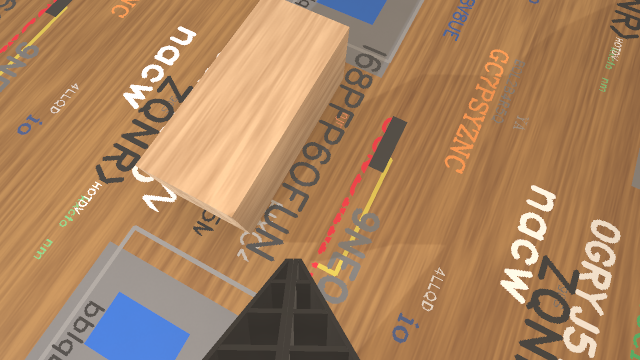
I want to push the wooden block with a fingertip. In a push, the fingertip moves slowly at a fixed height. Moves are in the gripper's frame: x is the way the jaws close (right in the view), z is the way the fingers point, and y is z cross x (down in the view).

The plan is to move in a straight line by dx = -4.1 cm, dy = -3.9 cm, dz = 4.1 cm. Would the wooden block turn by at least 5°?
Yes
